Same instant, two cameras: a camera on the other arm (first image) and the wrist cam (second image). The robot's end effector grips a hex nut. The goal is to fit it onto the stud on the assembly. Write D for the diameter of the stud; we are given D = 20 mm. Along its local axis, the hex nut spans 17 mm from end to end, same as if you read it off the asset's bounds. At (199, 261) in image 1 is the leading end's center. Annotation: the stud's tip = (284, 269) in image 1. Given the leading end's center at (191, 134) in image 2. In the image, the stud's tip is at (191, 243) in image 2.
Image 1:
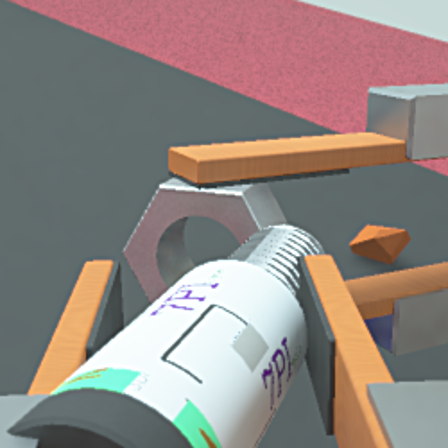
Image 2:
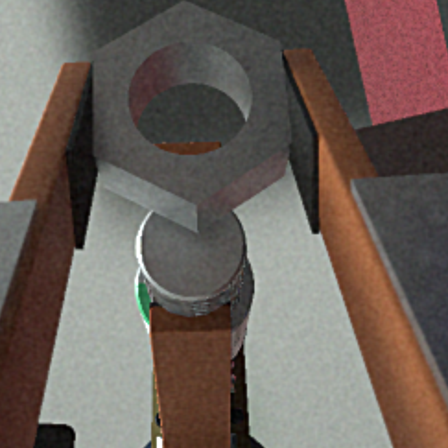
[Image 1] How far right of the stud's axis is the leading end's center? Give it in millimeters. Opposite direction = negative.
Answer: -19.6
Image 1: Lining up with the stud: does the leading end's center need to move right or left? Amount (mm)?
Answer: right, 19.6 mm
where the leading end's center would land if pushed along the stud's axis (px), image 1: (196, 264)
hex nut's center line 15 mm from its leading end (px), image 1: (221, 242)
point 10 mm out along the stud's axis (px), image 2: (190, 228)
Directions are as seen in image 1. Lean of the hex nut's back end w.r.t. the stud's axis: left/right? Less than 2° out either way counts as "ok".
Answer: ok
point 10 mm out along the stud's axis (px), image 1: (296, 255)
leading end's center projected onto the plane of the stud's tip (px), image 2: (192, 138)
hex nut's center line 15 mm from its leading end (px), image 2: (190, 101)
